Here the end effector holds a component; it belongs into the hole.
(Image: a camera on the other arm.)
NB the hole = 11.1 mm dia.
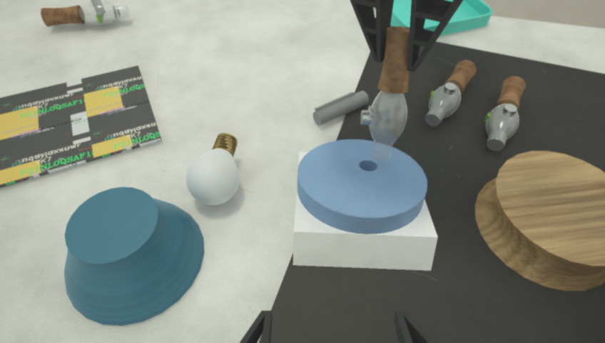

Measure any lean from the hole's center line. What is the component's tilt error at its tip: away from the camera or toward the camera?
The tip is off by 6.9° toward the camera.
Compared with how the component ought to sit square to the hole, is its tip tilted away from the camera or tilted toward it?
Toward it
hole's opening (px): (368, 165)
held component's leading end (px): (381, 156)
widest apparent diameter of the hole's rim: 19 px
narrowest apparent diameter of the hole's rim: 11 px
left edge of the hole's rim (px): (359, 164)
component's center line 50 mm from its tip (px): (395, 70)
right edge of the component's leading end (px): (389, 157)
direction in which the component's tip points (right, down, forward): [-0.05, 0.87, 0.50]
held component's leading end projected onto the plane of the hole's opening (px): (379, 167)
